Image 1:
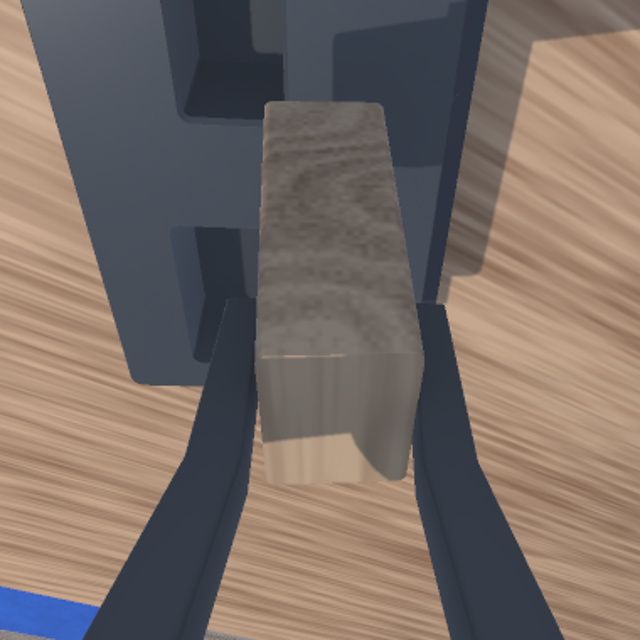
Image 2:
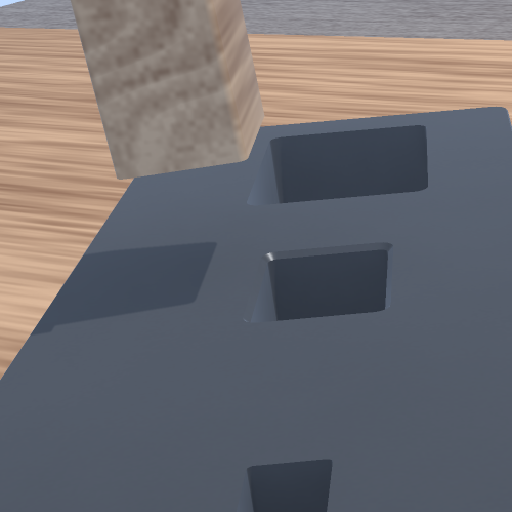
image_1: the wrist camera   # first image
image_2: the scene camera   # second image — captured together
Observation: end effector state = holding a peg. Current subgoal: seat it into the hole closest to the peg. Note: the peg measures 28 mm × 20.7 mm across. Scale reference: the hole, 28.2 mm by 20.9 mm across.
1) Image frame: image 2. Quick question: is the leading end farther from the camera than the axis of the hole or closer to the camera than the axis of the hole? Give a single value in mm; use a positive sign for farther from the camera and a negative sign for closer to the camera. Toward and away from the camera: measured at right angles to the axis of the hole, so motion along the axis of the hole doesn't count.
+14.2
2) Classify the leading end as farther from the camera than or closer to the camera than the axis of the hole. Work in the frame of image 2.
farther
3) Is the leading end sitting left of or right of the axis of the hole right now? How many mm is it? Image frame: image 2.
left, 17.1 mm
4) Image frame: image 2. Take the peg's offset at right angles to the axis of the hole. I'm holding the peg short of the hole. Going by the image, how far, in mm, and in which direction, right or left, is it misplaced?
17.1 mm, left
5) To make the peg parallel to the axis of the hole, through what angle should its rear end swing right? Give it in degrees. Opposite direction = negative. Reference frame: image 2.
+4
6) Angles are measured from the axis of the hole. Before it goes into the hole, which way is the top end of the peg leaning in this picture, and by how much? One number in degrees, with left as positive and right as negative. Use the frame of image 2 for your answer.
4°
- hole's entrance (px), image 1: [227, 53]
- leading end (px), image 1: [323, 172]
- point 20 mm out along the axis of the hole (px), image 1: [215, 107]
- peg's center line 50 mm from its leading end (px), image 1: [335, 373]
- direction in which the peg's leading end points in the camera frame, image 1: [-0.07, -0.76, 0.64]
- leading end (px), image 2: [194, 144]
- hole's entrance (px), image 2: [322, 279]
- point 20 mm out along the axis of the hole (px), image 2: [306, 162]
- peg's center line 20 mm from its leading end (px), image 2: [166, 24]
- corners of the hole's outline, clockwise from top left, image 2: [267, 254], [387, 243], [384, 308], [248, 320]
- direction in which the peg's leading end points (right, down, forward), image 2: [0.14, 0.91, 0.38]
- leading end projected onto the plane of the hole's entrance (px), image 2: [215, 265]
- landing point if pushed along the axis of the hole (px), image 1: [326, 112]
